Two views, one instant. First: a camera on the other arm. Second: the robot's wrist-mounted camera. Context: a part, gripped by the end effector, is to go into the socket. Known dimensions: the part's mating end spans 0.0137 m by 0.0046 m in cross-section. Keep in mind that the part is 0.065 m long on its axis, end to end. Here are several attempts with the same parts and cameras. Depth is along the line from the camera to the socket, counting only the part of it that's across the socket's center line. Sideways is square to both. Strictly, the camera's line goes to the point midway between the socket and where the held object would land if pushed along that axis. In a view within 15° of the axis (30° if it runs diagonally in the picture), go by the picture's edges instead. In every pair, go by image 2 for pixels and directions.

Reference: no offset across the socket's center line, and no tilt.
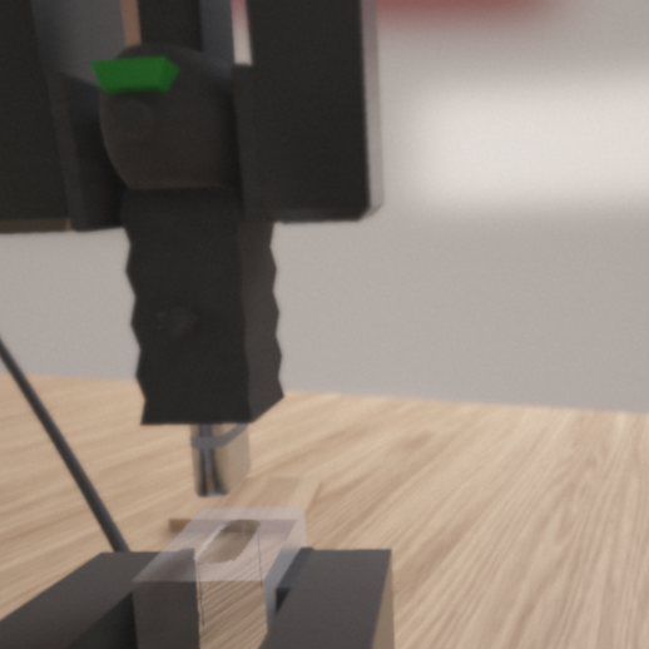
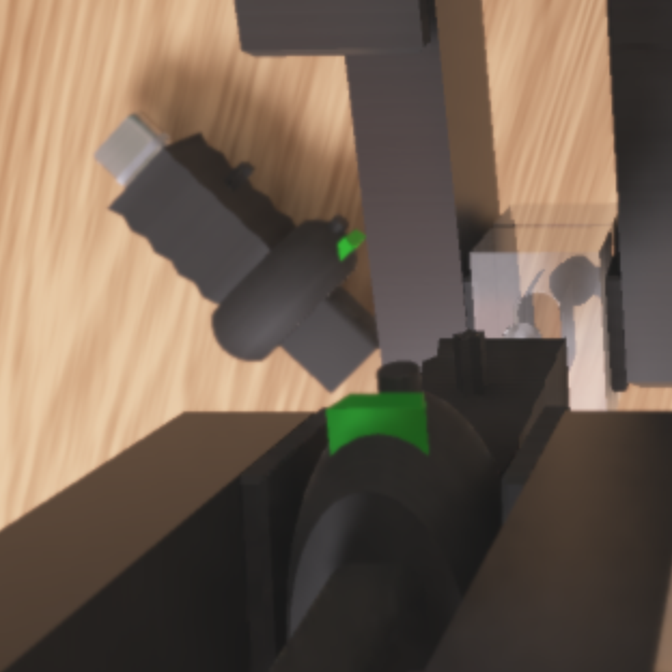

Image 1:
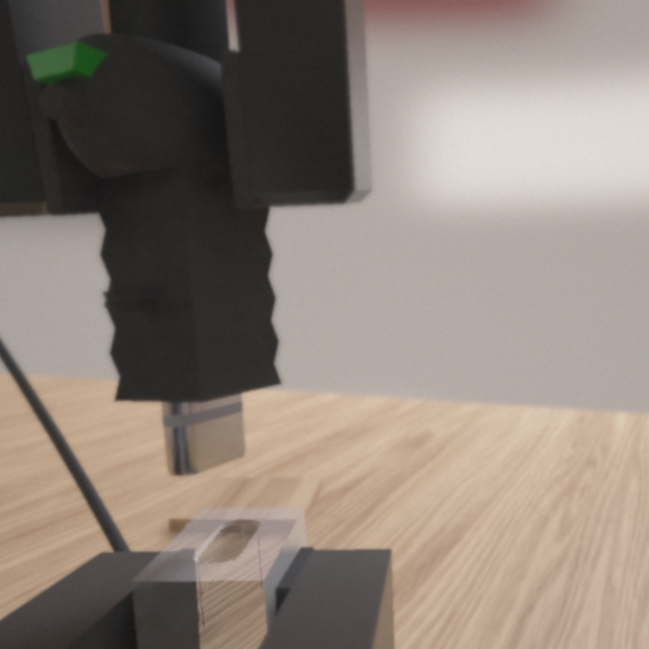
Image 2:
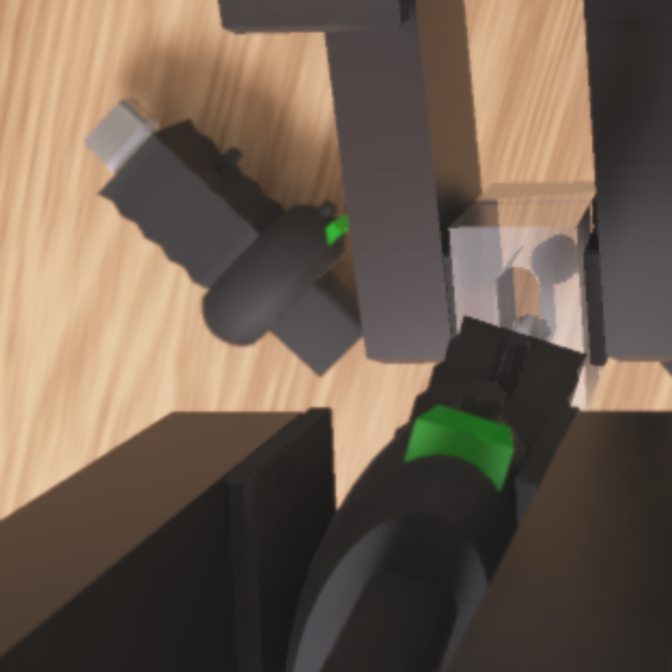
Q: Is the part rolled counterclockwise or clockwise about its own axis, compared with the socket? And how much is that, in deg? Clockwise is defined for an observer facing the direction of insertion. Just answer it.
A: 20° clockwise
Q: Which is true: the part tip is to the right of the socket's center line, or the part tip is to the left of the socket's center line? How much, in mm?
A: 3 mm right
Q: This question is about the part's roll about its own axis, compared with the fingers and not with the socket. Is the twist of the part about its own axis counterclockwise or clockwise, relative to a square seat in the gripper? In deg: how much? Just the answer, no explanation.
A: 20° clockwise

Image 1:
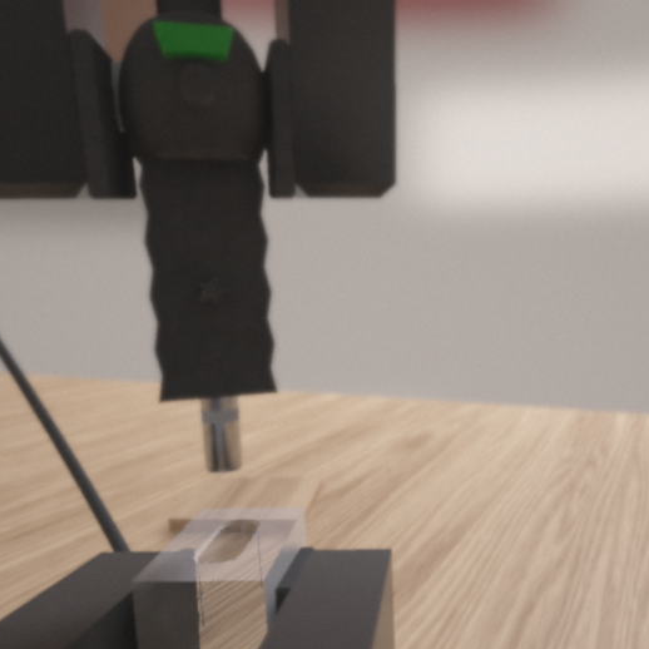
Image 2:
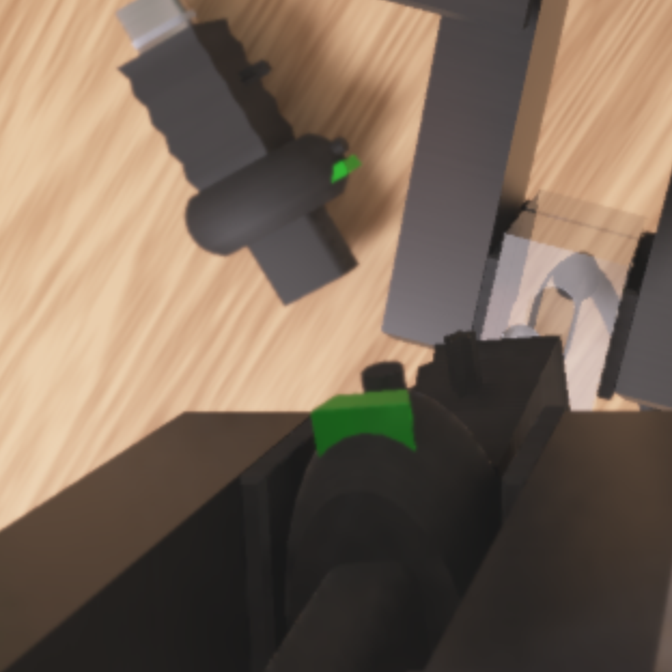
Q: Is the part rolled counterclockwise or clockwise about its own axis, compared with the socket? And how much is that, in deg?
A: 20° counterclockwise
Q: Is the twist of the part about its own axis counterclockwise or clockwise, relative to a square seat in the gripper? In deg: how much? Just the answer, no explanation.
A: 4° counterclockwise

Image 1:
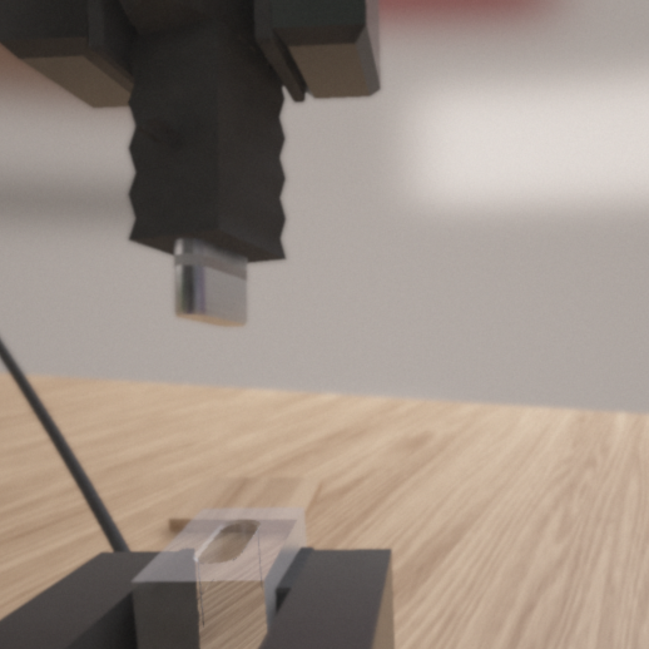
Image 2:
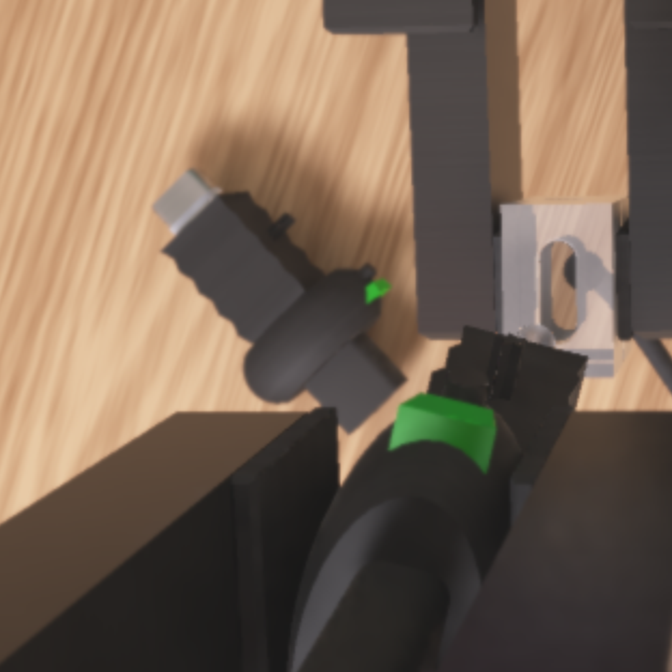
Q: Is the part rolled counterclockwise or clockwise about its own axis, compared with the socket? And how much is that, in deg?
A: 16° clockwise
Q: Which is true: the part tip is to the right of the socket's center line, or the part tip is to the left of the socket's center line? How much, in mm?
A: 2 mm right
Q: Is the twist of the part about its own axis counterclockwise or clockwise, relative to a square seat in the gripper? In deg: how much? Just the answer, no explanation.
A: 16° clockwise

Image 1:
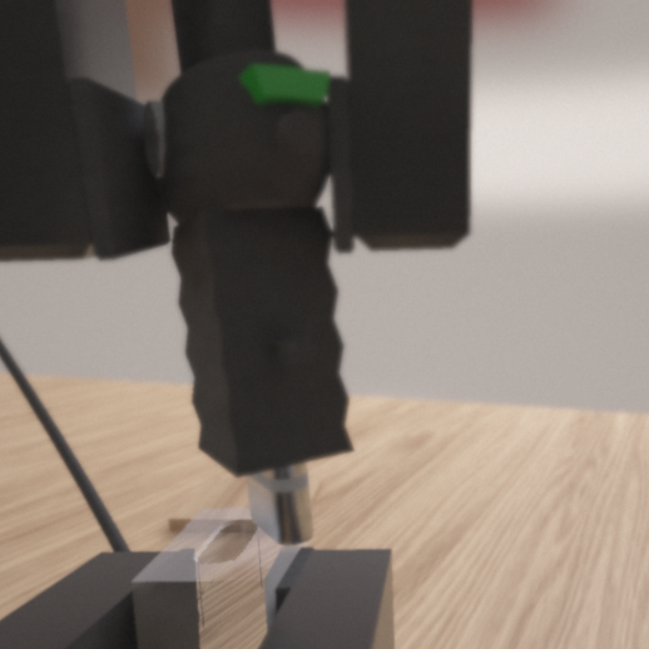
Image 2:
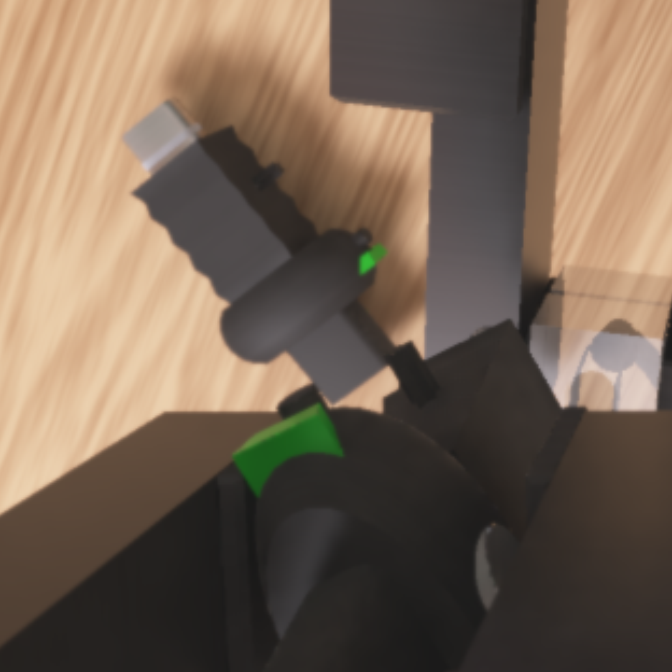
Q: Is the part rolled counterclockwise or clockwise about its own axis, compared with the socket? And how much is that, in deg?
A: 33° counterclockwise
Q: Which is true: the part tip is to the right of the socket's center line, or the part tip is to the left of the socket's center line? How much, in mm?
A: 11 mm left
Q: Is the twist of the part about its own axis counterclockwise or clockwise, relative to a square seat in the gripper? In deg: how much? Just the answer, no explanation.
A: 25° counterclockwise
